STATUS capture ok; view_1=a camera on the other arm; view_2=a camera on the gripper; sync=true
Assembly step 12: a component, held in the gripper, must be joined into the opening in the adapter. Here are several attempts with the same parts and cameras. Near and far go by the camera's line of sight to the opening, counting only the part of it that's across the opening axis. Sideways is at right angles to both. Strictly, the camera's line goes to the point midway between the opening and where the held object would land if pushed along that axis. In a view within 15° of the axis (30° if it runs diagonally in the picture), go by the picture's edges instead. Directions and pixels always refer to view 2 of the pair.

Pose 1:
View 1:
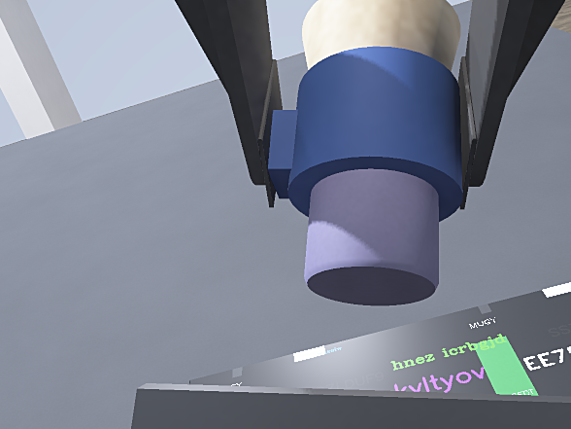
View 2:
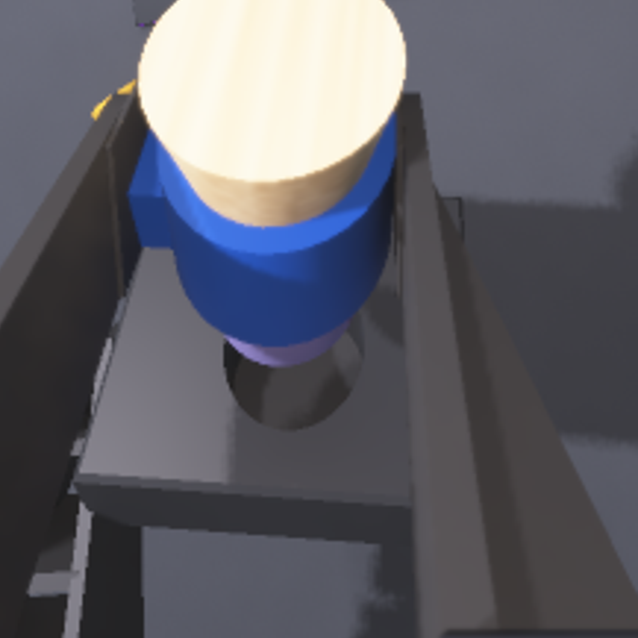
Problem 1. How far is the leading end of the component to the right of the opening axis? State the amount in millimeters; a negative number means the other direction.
-0.1
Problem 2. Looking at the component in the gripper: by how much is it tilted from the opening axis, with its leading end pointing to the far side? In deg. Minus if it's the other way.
-1
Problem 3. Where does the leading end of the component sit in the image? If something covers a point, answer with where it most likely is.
[287, 283]
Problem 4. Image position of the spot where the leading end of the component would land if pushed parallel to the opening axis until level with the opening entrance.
[294, 343]

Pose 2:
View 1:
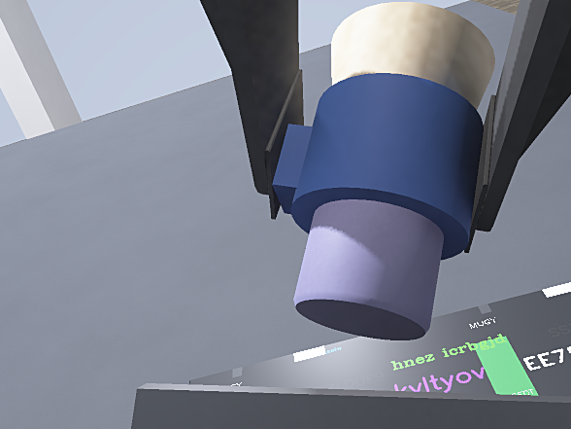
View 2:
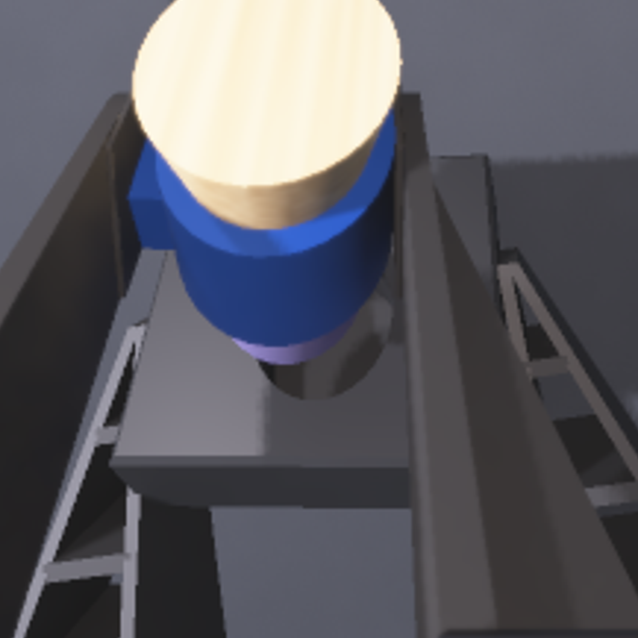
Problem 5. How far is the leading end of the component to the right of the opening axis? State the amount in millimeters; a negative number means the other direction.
-1.9
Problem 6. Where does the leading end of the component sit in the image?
[292, 281]
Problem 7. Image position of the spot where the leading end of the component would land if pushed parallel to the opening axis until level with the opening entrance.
[310, 322]
